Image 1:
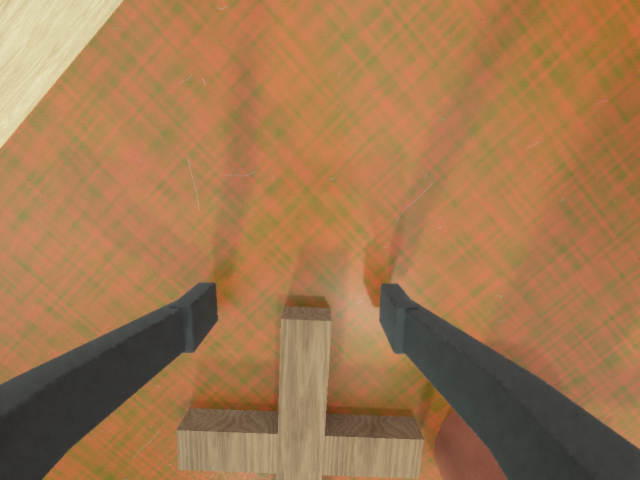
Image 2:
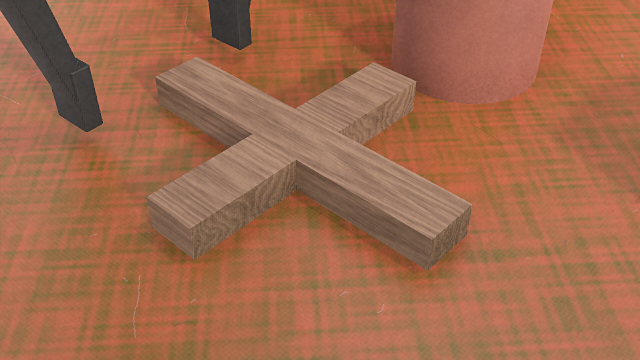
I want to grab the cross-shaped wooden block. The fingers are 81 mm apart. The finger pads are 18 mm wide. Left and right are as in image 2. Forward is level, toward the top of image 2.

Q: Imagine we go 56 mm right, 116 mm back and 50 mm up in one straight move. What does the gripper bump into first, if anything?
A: Nothing
